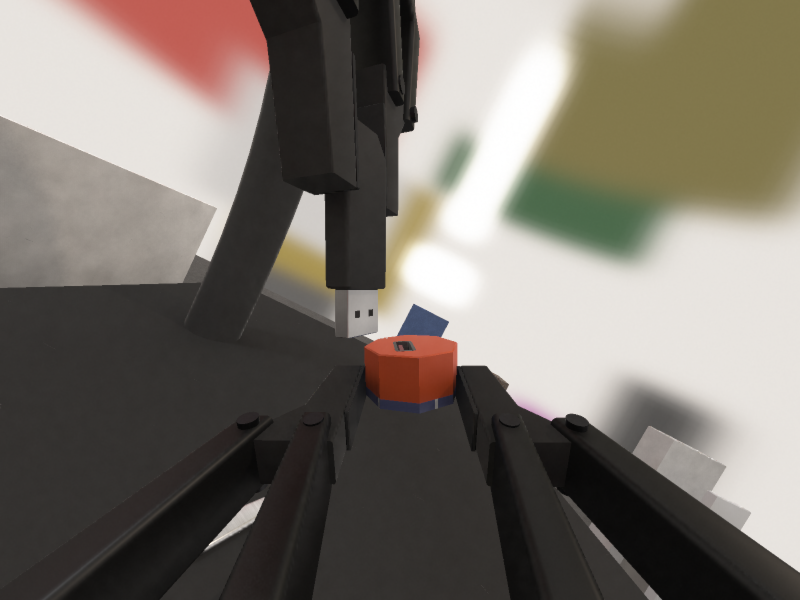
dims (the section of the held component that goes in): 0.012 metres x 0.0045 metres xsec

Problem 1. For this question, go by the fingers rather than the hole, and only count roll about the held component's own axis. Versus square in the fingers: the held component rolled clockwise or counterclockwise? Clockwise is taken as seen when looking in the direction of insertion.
clockwise
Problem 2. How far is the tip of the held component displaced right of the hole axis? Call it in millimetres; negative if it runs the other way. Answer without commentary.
-14
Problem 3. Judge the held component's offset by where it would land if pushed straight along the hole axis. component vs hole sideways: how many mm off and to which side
14 mm, left
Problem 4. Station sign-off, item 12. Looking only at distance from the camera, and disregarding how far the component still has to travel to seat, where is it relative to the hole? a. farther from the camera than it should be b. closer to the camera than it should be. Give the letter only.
b
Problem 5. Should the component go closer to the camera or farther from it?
Farther
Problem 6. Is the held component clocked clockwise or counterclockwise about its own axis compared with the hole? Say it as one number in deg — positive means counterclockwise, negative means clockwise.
-38
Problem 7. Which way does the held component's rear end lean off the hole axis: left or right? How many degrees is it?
2 degrees right
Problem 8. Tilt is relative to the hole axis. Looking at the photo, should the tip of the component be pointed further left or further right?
It should be pointed further right.
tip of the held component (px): (357, 334)
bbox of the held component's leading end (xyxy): [334, 330, 378, 339]
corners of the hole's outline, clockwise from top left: (395, 342), (408, 341), (412, 349), (398, 350)
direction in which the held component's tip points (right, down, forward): [-0.01, 1.00, 0.07]
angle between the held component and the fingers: 2 degrees
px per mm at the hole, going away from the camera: 0.7
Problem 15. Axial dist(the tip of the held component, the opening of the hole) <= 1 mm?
no
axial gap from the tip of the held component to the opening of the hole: 9 mm
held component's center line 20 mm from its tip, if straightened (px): (354, 257)
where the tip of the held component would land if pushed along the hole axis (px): (358, 367)
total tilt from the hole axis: 2 degrees
